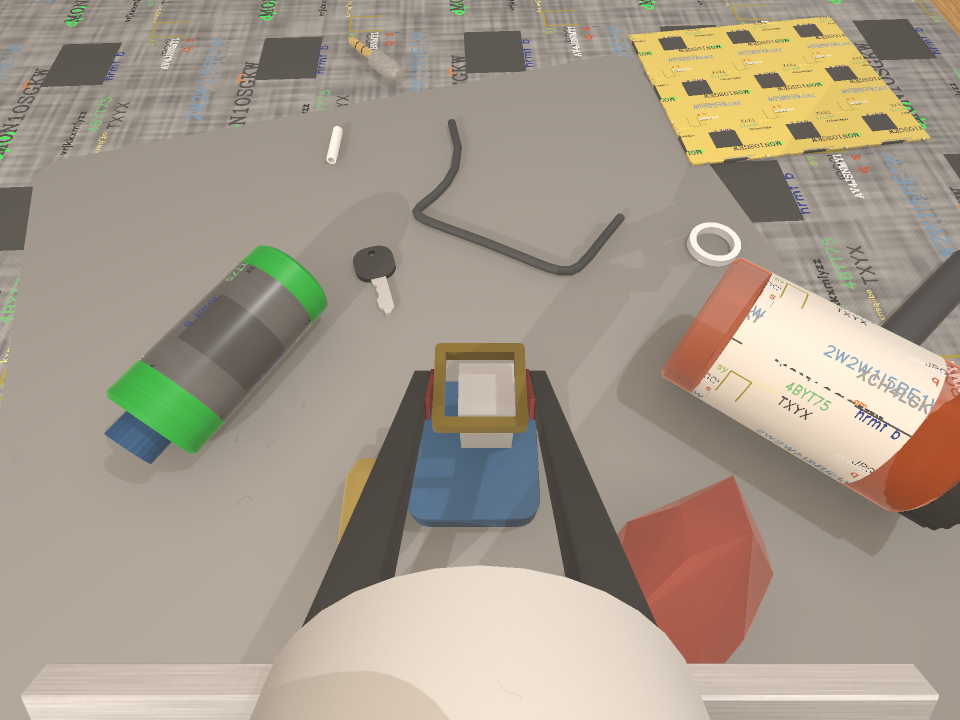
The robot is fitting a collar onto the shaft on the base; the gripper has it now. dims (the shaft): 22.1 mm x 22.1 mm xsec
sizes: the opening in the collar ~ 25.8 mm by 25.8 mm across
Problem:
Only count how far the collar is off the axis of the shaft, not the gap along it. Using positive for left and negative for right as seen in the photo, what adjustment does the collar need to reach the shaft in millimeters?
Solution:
-3 mm
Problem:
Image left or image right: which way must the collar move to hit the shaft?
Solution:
Image right
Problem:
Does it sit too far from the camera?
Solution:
No.
